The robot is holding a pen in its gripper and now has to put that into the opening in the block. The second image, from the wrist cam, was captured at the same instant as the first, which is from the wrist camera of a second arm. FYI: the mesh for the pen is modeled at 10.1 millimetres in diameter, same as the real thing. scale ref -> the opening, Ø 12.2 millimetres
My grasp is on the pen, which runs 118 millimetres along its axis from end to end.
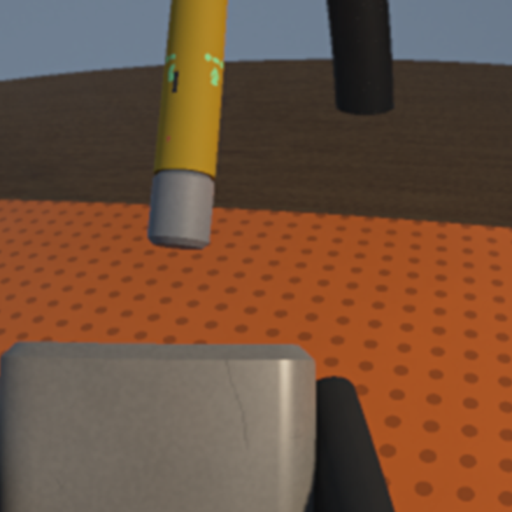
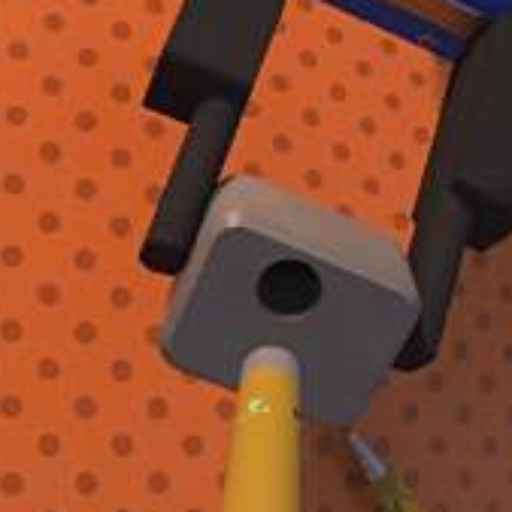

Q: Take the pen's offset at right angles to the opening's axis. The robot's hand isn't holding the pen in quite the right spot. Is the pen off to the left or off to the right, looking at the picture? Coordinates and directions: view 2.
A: It's off to the left.
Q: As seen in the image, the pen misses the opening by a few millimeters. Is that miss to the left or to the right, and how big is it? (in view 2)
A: To the left, 3.7 mm
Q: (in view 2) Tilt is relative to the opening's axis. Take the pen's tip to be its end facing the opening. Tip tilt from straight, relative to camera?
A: 9.3° away from the camera.
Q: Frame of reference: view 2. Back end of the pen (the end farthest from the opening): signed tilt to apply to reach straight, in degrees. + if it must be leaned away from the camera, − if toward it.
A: 9.3°
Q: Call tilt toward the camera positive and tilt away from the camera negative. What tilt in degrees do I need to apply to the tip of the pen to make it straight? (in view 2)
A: +9.3°
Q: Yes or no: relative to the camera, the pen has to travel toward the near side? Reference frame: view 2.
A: Yes
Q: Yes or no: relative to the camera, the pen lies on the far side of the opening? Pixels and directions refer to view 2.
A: Yes
